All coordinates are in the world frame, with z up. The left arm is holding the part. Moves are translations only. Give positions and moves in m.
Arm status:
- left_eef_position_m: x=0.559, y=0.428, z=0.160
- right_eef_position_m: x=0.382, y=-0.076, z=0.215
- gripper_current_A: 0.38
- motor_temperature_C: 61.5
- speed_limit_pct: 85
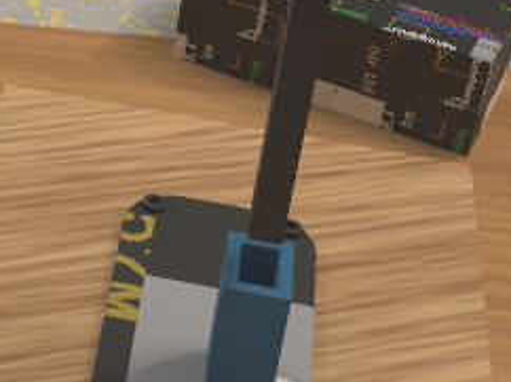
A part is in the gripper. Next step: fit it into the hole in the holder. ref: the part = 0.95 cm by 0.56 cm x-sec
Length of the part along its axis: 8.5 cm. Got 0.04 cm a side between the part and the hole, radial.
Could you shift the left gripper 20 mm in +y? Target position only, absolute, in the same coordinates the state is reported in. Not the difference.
x=0.559, y=0.448, z=0.160
